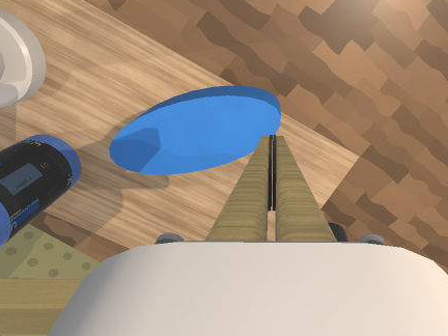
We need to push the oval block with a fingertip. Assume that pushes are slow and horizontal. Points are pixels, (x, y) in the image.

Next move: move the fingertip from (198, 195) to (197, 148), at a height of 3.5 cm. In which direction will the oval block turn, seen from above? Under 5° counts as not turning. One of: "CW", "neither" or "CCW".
neither
